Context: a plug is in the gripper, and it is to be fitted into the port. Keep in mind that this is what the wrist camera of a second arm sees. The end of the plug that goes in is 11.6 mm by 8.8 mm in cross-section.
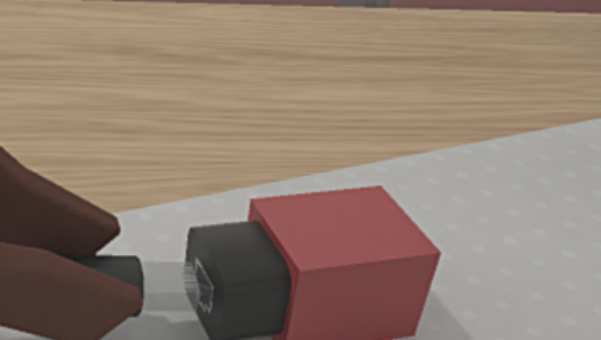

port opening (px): [203, 285]
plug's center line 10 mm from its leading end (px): [157, 286]
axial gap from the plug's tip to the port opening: 2.1 mm
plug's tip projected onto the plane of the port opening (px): [203, 285]
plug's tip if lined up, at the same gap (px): [195, 286]
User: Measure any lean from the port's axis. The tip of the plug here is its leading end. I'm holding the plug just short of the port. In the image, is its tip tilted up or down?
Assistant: Down
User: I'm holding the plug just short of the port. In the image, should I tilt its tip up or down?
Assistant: Up
